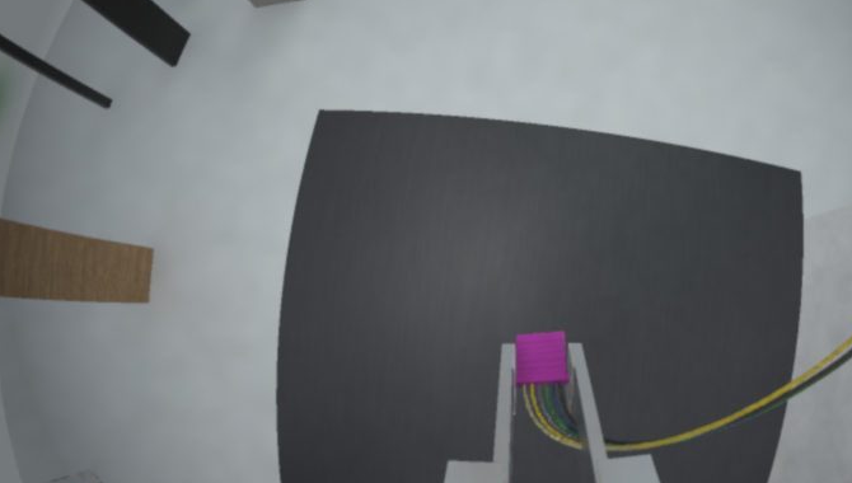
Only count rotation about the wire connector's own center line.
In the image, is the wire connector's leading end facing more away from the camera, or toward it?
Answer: Away
